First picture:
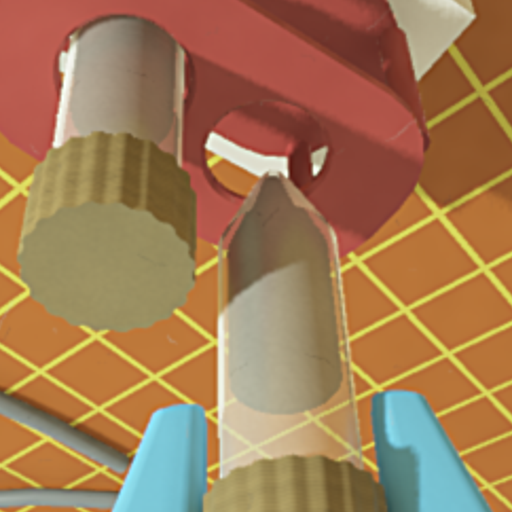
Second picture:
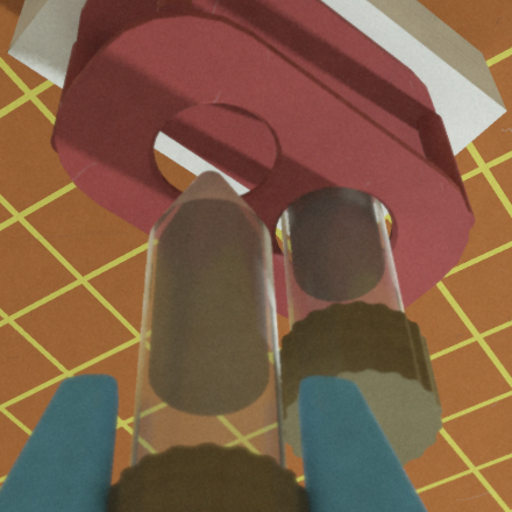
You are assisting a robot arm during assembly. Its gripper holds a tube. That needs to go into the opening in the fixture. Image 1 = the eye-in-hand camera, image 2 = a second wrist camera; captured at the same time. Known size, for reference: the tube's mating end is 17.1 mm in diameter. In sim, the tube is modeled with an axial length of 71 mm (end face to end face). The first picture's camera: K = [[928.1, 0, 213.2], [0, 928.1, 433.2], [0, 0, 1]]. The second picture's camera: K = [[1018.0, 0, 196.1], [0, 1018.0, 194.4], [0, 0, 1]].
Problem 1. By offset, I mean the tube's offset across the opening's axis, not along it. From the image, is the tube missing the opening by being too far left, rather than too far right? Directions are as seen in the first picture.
No

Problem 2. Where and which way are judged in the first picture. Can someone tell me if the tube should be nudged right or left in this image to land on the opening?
It should be nudged left.

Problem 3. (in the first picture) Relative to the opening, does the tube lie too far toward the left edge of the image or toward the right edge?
It lies too far toward the right edge.
